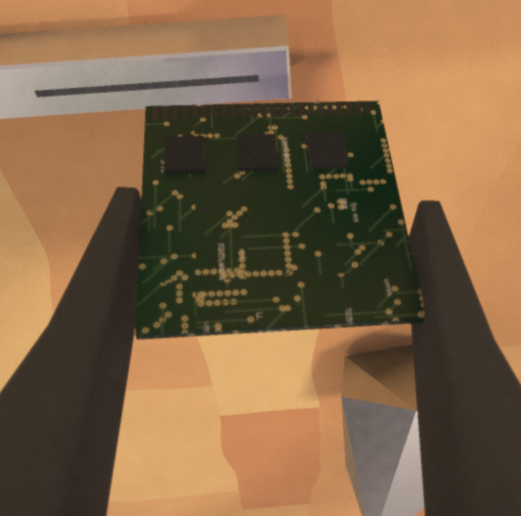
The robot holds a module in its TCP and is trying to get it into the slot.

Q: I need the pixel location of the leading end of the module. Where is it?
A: (264, 105)

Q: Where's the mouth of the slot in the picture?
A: (147, 86)

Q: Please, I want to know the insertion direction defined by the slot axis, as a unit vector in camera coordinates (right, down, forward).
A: [-0.08, -0.82, 0.57]

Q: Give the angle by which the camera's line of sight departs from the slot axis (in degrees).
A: 42

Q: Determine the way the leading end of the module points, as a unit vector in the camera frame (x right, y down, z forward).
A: [-0.10, -0.82, 0.56]

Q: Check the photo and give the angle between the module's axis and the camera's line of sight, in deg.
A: 43

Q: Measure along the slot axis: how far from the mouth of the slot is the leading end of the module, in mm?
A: 11.5 mm

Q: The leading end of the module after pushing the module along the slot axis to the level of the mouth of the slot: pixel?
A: (261, 69)

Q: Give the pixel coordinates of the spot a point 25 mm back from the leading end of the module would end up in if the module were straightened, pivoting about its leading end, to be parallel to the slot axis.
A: (270, 196)

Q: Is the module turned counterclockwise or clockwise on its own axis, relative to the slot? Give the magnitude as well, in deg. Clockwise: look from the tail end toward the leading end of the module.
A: 5 degrees clockwise

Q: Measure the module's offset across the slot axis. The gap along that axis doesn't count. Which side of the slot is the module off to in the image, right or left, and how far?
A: Right, 24.8 mm

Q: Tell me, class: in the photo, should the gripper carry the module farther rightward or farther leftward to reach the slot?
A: It should carry it farther leftward.

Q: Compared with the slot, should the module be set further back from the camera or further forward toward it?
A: Further back

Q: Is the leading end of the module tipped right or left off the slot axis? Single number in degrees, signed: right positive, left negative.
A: -1

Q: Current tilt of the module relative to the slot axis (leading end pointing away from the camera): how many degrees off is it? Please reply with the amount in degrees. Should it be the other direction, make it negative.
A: 0

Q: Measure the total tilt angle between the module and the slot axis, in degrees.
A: 1
